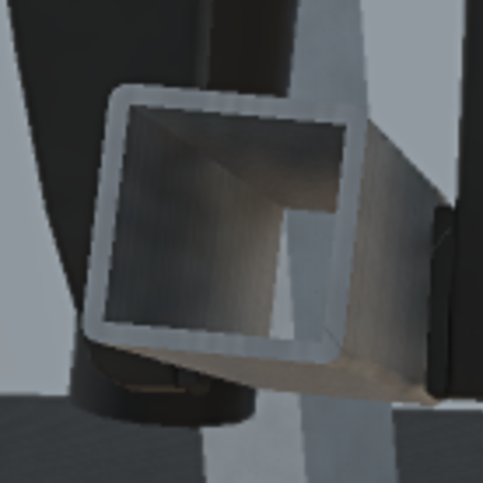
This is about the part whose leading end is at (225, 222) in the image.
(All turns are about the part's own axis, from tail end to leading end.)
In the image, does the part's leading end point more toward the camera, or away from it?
toward
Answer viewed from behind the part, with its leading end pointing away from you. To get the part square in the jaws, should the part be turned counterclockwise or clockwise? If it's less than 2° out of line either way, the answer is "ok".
clockwise
